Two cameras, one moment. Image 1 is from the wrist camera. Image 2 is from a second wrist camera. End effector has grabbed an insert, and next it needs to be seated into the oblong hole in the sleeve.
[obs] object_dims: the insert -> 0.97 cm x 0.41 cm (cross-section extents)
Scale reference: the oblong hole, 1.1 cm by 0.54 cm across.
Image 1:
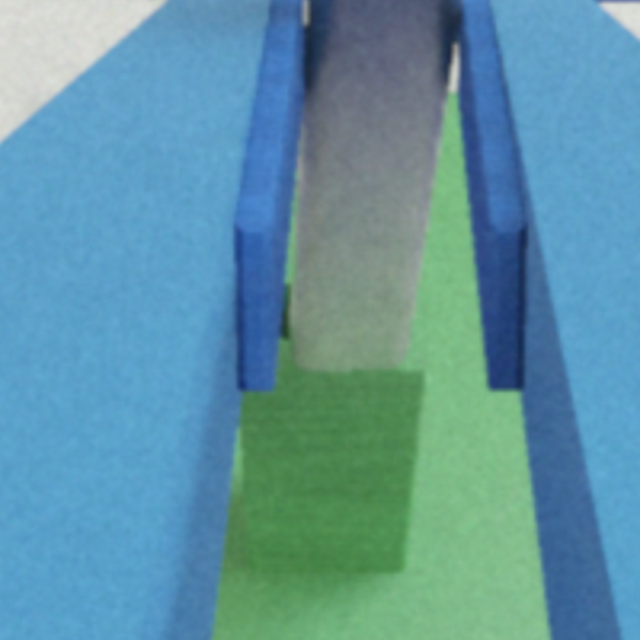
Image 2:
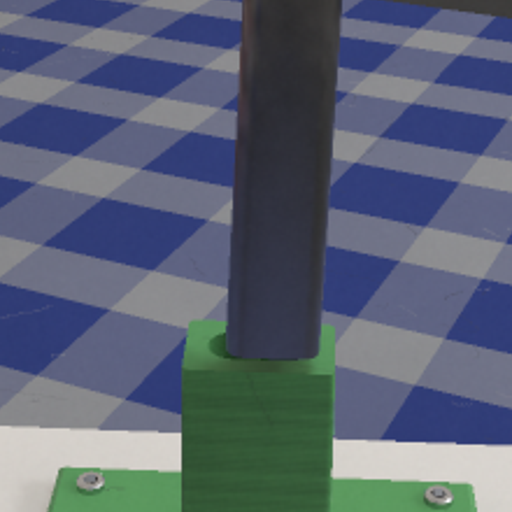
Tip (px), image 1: [348, 346]
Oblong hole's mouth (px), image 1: [332, 311]
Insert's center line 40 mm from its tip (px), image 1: [377, 74]
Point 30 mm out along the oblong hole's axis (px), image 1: [335, 128]
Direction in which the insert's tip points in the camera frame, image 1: [-0.06, 0.58, 0.81]
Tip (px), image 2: [272, 349]
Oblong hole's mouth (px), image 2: [260, 346]
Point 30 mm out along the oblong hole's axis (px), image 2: [265, 77]
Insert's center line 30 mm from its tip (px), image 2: [288, 69]
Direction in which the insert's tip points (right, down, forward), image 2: [-0.05, 0.97, 0.22]
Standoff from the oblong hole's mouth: 2 mm
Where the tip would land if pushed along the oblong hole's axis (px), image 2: [272, 367]
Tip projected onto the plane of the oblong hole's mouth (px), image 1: [348, 357]
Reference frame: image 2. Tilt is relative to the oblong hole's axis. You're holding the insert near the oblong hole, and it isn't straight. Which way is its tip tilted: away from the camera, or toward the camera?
toward
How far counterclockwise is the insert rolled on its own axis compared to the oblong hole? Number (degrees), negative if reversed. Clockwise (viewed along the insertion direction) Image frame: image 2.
3
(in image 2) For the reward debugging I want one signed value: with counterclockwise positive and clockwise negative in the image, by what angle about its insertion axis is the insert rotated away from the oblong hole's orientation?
3°
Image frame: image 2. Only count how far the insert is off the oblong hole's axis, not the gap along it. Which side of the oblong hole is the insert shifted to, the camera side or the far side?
The camera side, 4 mm.
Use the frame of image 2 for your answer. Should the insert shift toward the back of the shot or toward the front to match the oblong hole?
Toward the back
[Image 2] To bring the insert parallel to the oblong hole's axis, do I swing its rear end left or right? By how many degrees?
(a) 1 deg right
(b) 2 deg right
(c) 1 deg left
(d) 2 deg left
d
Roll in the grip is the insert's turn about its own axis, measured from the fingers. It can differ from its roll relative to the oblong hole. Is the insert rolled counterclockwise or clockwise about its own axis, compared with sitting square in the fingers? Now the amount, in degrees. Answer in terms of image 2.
Counterclockwise, 4 deg
